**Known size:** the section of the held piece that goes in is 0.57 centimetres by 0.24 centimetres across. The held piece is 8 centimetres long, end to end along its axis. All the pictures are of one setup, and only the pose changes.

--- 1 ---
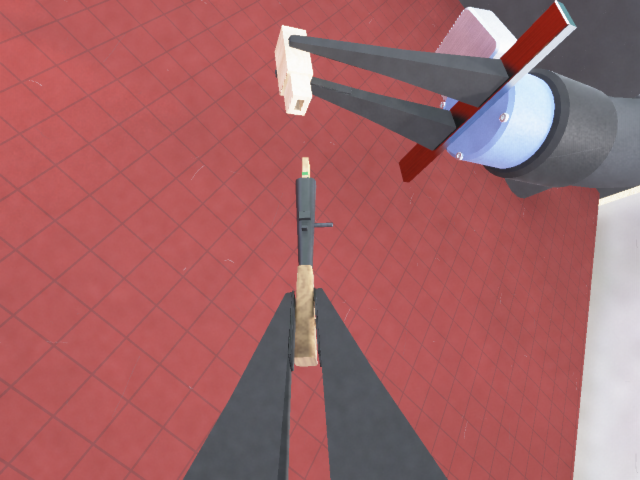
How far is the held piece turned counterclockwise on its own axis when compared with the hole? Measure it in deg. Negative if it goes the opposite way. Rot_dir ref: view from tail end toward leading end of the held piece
22
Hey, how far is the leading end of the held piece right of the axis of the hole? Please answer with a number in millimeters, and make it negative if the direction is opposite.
-0.4
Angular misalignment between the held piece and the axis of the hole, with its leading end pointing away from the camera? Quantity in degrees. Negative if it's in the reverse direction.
3
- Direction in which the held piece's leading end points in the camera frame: [-0.01, -0.88, 0.47]
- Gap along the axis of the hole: 29.2 mm

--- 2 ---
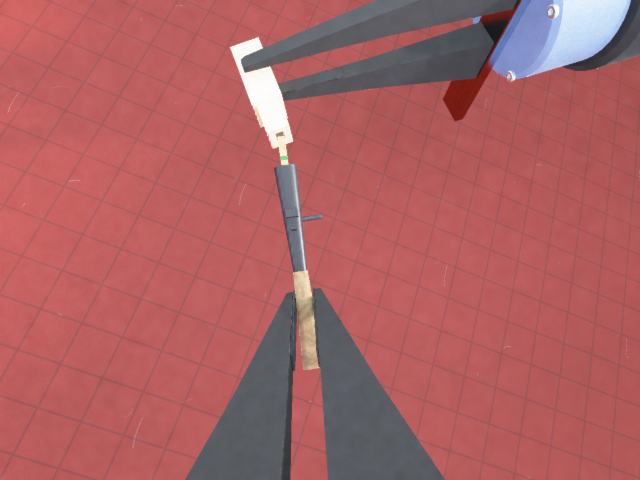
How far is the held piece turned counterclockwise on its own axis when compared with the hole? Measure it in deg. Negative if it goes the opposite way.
-3
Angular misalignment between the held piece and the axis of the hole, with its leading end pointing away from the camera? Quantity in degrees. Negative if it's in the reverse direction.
-10
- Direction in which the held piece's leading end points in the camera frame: [-0.15, -0.98, 0.13]
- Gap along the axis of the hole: 3.5 mm

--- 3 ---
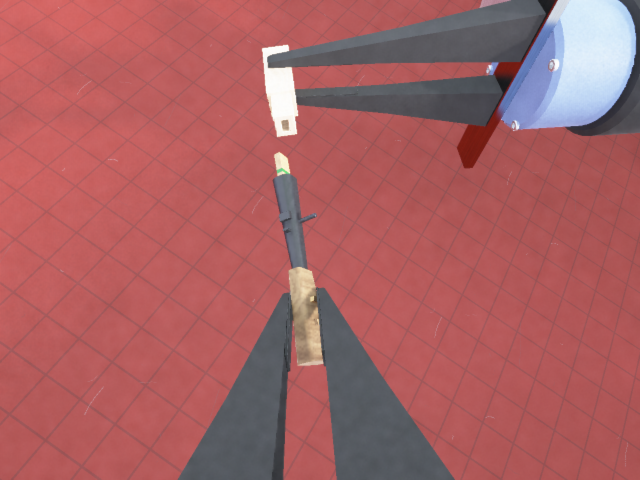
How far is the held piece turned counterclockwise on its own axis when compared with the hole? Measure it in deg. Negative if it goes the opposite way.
27
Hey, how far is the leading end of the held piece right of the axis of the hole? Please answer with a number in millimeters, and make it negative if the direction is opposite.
-3.1
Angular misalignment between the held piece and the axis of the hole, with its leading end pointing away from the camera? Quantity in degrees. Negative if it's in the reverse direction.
-6
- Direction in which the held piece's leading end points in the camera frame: [-0.18, -0.91, 0.37]
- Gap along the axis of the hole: 15.3 mm

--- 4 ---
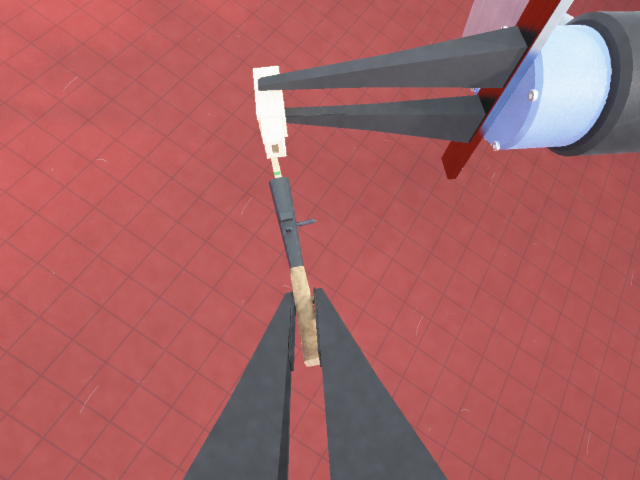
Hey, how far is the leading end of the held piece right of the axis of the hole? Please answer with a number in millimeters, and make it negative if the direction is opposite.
-0.5
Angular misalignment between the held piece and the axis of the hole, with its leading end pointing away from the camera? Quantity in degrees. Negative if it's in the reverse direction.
0
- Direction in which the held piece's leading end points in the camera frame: [-0.21, -0.89, 0.41]
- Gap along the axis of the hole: 10.6 mm

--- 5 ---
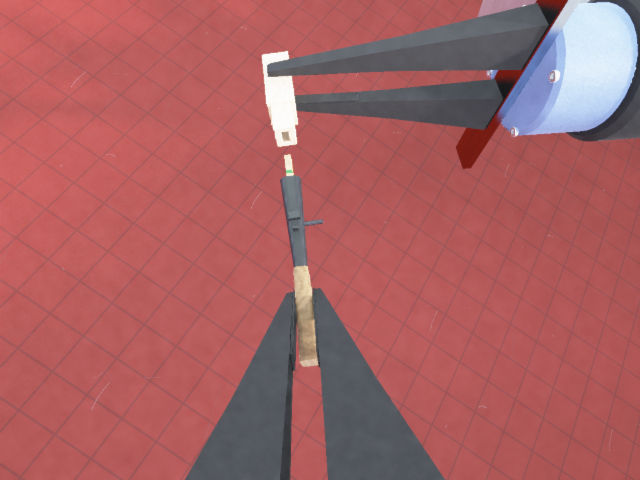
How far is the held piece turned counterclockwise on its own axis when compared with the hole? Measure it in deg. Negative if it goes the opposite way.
0
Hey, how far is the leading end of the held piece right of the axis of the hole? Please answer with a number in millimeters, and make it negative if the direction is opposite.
0.0
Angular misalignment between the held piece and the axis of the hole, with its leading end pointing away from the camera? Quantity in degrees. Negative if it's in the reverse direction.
0
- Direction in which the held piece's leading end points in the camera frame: [-0.13, -0.90, 0.42]
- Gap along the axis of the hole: 11.1 mm

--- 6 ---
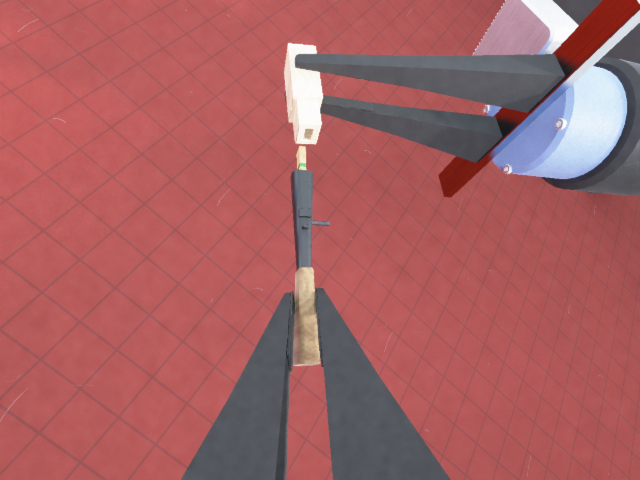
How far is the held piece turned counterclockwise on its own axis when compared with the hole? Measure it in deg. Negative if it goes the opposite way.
-2
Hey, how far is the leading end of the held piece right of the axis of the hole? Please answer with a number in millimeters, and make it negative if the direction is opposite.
-3.3
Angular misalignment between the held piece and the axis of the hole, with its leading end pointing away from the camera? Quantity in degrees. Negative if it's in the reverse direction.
-6
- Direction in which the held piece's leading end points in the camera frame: [-0.04, -0.95, 0.32]
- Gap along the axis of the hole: 3.8 mm

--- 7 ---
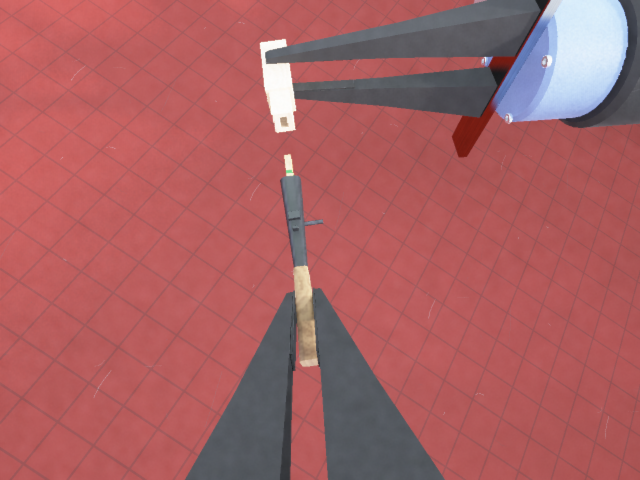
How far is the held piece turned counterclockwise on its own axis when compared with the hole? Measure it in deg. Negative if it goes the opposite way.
0
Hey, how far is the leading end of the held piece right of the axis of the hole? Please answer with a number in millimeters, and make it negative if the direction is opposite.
-0.1
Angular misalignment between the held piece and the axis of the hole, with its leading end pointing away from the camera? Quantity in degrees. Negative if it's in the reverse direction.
0
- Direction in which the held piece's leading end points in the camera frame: [-0.13, -0.90, 0.42]
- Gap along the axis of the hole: 18.7 mm

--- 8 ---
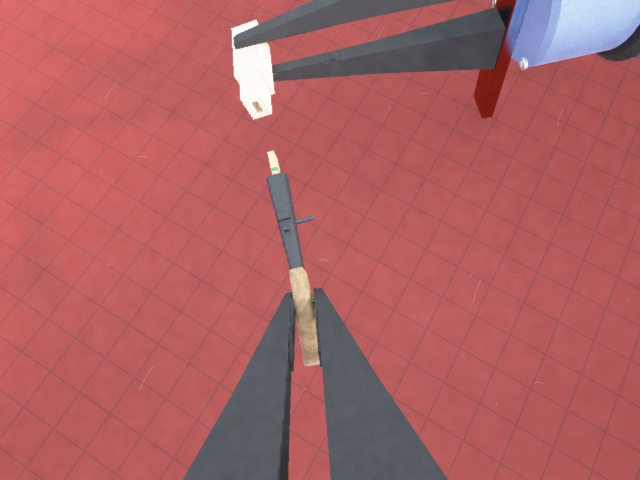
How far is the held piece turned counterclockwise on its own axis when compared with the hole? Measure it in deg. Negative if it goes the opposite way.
-6
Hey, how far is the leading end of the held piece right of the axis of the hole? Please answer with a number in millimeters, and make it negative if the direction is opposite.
4.4
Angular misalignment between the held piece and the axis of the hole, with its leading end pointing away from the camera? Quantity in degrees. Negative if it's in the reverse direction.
-4
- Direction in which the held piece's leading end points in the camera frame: [-0.22, -0.92, 0.33]
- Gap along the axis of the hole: 20.8 mm
